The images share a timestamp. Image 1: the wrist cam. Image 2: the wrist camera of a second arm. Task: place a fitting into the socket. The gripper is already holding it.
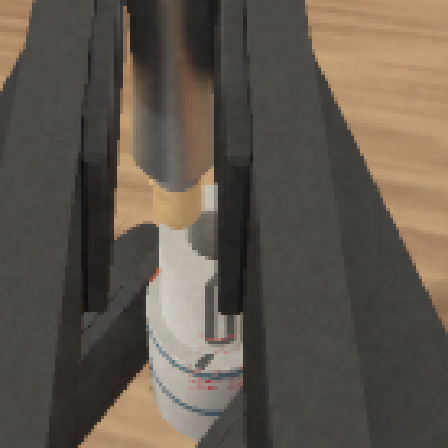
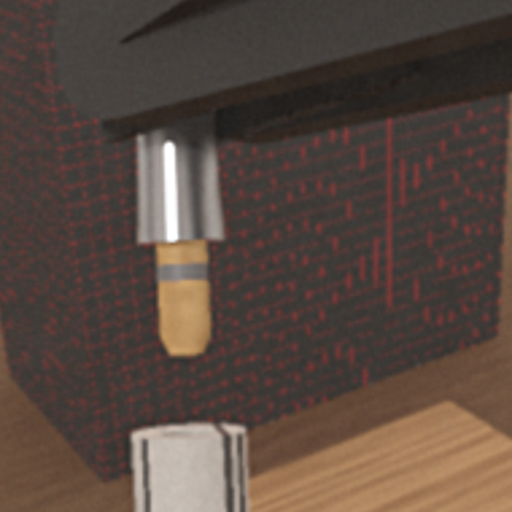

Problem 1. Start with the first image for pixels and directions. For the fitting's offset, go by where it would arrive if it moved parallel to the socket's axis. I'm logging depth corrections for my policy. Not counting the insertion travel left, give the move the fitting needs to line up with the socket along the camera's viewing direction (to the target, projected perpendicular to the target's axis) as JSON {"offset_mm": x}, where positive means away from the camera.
{"offset_mm": 3.2}
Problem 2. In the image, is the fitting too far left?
Yes
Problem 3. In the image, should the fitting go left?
No
